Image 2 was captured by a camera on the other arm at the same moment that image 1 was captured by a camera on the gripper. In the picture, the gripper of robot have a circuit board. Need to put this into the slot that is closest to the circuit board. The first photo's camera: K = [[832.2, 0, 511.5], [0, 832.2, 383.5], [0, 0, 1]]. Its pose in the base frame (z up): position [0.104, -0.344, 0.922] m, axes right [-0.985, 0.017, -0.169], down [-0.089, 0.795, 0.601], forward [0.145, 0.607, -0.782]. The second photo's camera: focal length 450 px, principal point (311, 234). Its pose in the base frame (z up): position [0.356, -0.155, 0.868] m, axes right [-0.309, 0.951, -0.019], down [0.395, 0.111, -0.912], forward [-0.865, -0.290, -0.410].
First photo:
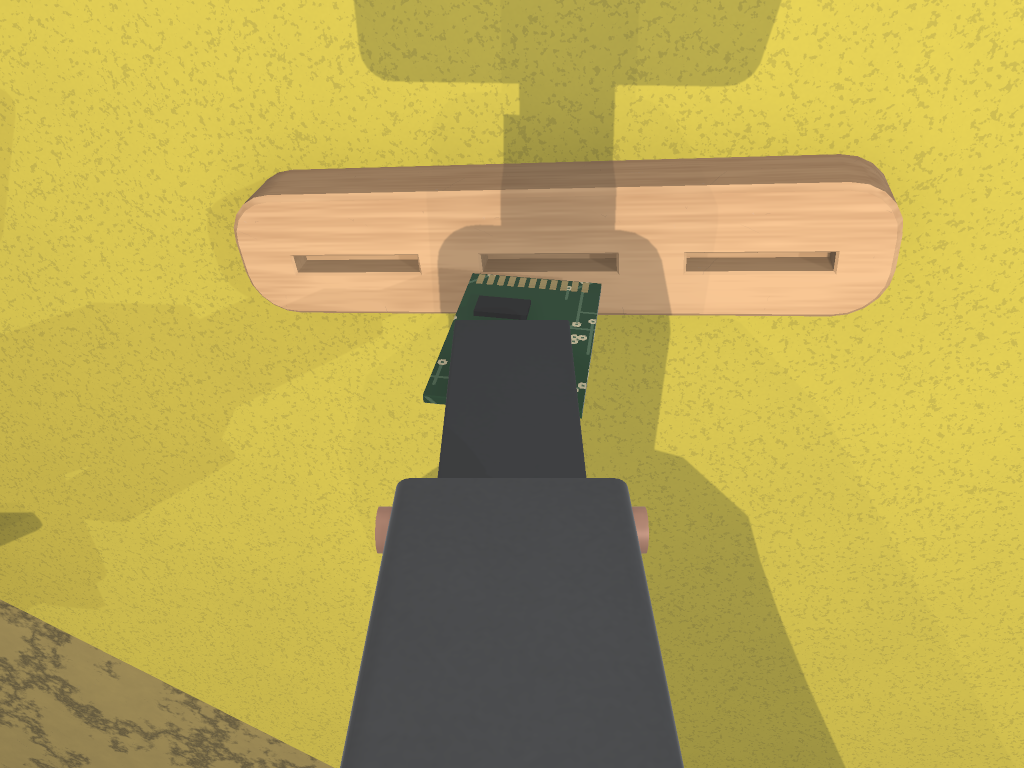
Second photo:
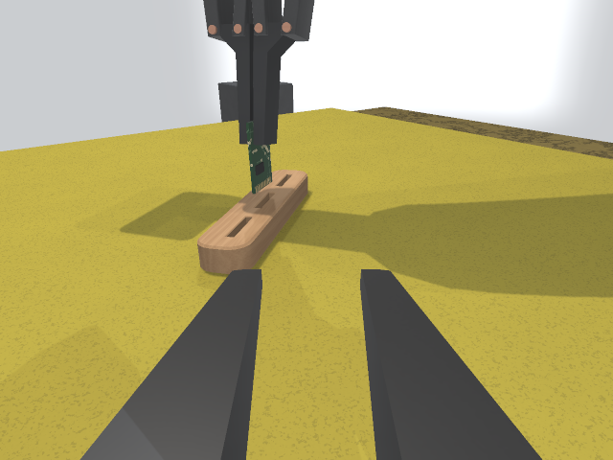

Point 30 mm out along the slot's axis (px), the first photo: (524, 349)
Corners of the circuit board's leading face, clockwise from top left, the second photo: (252, 194), (270, 181), (272, 181), (254, 194)
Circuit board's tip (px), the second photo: (262, 187)
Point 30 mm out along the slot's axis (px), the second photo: (261, 150)
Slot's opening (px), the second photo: (265, 199)
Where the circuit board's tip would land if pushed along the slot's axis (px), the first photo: (542, 261)
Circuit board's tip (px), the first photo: (536, 281)
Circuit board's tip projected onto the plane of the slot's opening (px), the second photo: (263, 200)
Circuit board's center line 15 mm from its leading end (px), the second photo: (260, 162)
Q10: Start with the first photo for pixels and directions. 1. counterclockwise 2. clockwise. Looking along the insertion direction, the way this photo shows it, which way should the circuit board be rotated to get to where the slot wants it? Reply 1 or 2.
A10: 1
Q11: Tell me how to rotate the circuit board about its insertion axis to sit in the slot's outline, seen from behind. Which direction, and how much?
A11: Counterclockwise, 5.7 degrees
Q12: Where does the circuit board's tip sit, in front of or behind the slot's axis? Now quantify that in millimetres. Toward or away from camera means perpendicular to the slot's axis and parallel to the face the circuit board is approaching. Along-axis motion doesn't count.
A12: 0.3 mm in front
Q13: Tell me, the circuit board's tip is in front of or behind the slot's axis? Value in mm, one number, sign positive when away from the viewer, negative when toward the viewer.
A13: -0.3
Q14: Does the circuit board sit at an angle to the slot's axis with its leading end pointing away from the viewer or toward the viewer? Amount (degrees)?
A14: 1.2 degrees away
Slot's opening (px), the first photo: (547, 264)
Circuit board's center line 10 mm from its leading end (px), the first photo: (529, 308)
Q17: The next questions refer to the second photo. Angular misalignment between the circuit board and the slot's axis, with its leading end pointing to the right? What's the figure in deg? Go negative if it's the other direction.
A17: 0.8
